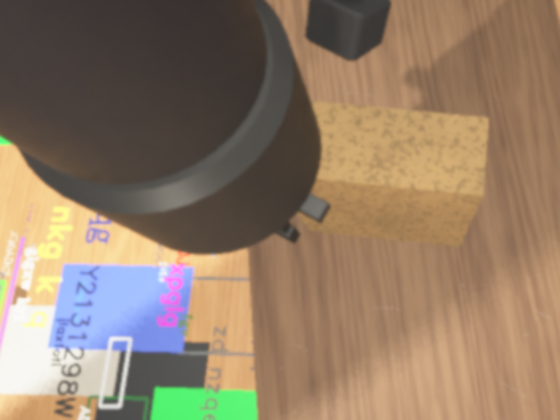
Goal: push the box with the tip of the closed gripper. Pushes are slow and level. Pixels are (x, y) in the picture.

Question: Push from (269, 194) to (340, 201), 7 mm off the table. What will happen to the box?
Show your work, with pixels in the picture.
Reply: In the picture, it goes mostly right.
The center of mass is at (384, 183). Projected to the push's height, it's at (387, 206).
The push's line passes through the center of mass.
Pushing right, through the center of mass, slides it with almost no turn.
Answer: It slides along with almost no turn.
